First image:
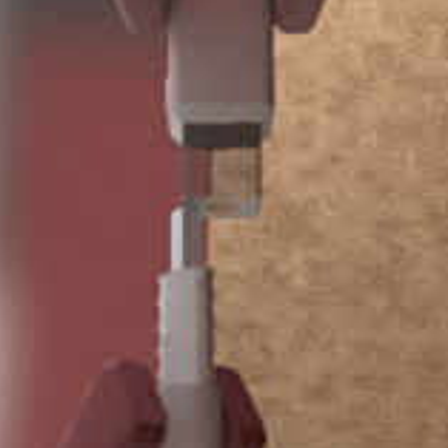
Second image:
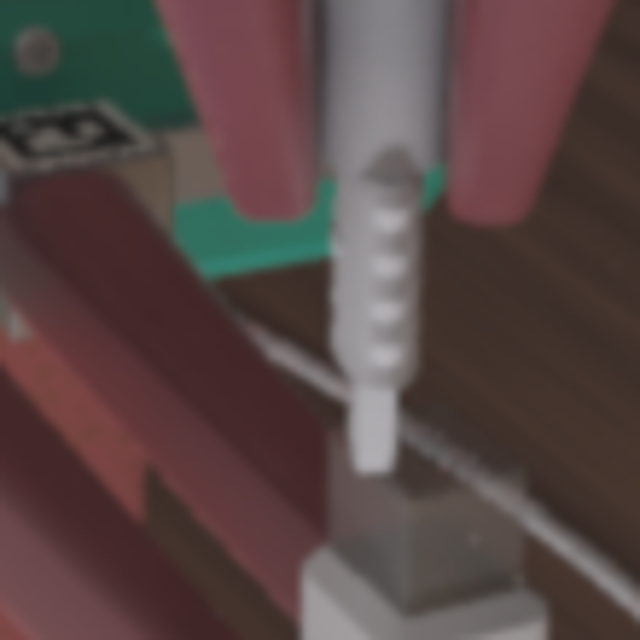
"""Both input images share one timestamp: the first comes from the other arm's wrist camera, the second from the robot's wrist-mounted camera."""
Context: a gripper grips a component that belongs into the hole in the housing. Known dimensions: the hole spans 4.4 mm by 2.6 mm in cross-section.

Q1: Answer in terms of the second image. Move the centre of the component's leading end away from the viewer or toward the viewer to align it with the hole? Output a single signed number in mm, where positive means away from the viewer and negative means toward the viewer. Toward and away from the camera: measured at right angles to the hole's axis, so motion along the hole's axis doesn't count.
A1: 1.9
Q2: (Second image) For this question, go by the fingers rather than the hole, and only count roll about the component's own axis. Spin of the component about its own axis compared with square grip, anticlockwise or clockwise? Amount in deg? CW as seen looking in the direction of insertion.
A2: Hard to tell from this view: probably between 15° clockwise and 20° anticlockwise. A closer look or another angle would help.
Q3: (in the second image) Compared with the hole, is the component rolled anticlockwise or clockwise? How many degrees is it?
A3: Hard to tell from this view: probably between 31° clockwise and 3° anticlockwise. A closer look or another angle would help.
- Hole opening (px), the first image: (221, 208)
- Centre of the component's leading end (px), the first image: (186, 210)
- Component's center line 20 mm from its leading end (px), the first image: (186, 404)
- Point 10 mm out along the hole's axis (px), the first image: (221, 304)
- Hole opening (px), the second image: (427, 446)
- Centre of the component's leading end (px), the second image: (371, 456)
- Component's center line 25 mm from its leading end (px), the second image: (384, 26)
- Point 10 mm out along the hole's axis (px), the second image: (431, 283)
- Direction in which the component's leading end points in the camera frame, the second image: [-0.03, 0.94, 0.33]
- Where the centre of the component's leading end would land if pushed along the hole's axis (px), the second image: (371, 459)
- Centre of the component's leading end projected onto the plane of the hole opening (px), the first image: (186, 208)
